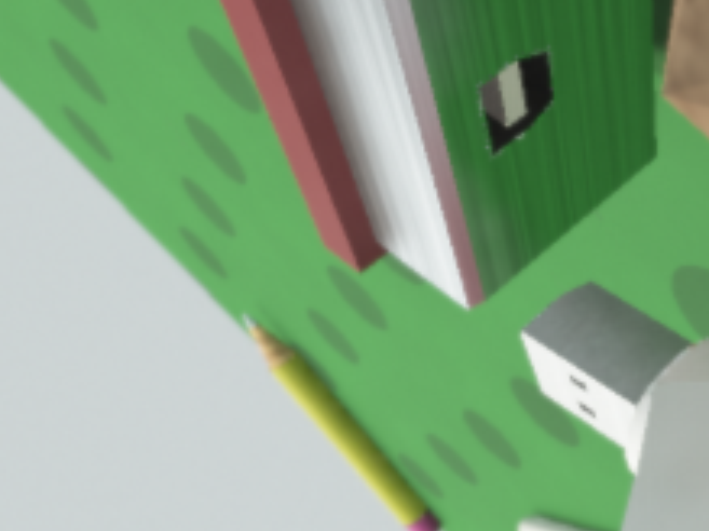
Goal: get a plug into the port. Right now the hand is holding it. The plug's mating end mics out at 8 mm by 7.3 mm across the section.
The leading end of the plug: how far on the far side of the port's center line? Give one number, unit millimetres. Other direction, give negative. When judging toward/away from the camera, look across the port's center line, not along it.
-1.9
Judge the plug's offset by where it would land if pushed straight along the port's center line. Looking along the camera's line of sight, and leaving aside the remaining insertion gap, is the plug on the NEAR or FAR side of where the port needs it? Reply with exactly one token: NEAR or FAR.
NEAR
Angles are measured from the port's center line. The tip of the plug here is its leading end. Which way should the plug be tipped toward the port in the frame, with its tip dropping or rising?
rising
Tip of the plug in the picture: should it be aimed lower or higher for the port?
higher
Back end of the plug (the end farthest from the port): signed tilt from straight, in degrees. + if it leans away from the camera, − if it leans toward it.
-7°
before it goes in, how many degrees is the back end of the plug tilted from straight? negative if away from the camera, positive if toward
+7°
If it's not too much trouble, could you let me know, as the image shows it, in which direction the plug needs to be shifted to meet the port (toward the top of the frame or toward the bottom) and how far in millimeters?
Toward the top of the frame, 13.6 mm
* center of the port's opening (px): (519, 98)
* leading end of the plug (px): (563, 330)
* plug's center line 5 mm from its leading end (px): (609, 360)
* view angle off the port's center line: 56°
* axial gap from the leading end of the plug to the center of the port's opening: 17.2 mm
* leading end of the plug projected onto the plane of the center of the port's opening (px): (411, 219)
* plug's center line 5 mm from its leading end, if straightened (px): (610, 365)
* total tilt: 8°
